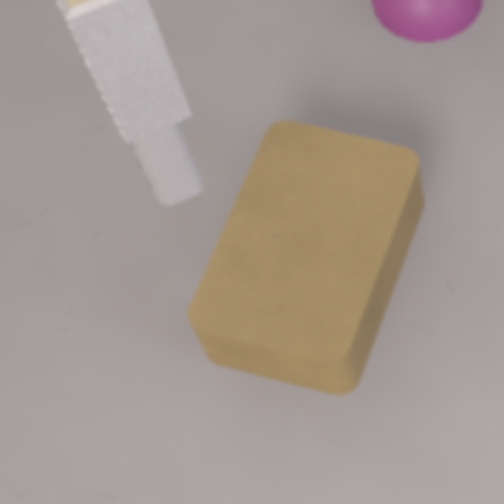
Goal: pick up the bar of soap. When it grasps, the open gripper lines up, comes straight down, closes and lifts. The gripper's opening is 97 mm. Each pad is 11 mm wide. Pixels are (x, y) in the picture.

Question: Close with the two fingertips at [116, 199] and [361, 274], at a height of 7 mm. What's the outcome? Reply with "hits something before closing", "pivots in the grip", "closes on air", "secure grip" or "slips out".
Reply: hits something before closing
